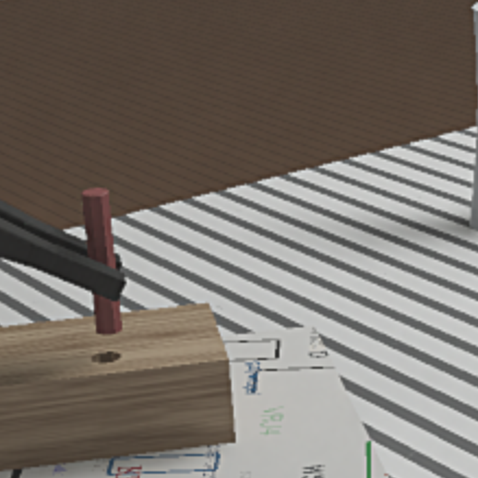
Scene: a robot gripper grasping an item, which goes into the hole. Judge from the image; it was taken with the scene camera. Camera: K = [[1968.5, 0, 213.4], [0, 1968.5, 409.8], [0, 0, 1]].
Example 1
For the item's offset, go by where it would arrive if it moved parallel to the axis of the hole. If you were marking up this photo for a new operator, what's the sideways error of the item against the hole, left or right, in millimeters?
Right, 2 mm
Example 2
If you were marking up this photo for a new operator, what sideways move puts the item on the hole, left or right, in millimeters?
Left, 2 mm
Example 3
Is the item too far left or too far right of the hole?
right
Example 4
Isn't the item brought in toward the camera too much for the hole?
No
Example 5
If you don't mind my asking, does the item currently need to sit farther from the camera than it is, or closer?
closer
